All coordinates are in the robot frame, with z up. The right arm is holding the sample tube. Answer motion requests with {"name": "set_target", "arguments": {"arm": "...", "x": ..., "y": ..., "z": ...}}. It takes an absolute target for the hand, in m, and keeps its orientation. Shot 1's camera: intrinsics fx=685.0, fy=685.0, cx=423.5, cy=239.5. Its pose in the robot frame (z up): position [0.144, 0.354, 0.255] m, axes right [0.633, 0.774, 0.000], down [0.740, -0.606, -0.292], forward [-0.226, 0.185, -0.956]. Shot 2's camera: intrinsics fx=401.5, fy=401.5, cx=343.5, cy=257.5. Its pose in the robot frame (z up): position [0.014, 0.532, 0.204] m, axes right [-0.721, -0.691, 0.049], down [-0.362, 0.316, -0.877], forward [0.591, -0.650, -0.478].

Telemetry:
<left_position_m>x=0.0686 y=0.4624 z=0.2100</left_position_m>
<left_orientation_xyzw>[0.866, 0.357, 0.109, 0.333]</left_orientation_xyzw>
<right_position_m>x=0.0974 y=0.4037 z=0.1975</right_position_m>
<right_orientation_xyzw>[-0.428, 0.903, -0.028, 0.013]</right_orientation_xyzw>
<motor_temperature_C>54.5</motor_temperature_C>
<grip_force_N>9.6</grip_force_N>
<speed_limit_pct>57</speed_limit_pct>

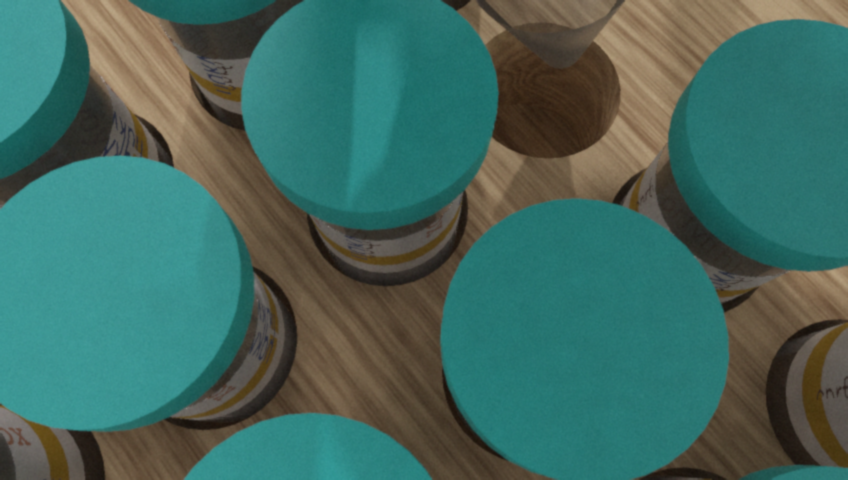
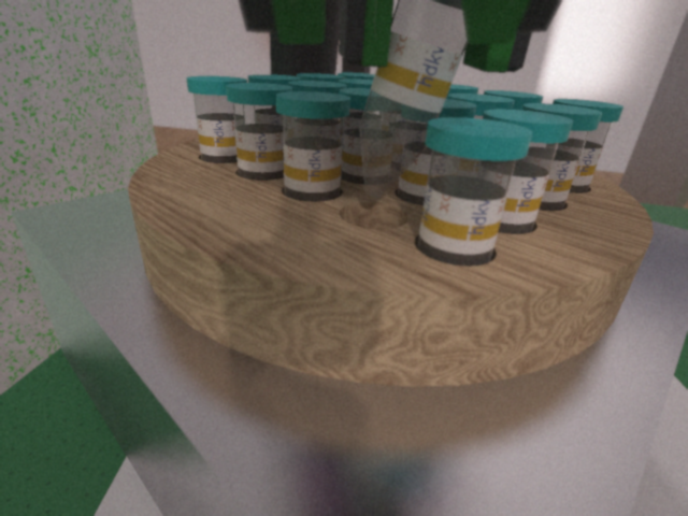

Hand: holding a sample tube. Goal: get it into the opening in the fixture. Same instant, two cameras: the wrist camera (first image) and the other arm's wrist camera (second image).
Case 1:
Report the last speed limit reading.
57%

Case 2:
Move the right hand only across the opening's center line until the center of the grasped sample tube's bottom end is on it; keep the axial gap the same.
{"name": "set_target", "arguments": {"arm": "right", "x": 0.0976, "y": 0.4016, "z": 0.1975}}
